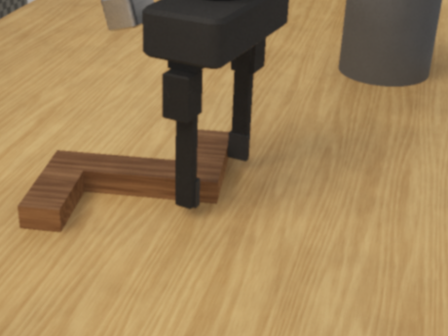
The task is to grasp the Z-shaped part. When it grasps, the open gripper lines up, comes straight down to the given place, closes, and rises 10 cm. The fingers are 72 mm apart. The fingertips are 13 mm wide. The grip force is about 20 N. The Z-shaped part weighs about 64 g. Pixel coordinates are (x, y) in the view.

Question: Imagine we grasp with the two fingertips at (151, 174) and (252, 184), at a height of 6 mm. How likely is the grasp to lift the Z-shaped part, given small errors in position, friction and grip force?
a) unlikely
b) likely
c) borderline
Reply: a
